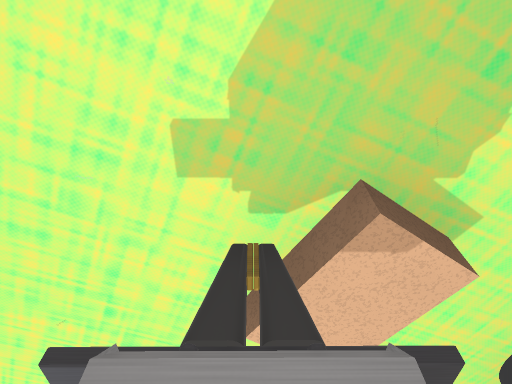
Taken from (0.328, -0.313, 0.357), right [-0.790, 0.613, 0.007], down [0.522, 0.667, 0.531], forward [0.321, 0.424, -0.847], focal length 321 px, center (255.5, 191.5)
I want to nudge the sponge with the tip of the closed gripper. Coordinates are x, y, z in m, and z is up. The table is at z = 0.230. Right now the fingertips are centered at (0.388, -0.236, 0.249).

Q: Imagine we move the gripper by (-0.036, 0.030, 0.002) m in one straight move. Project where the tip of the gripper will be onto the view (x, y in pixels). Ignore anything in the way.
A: (357, 254)

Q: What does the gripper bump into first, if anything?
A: The sponge
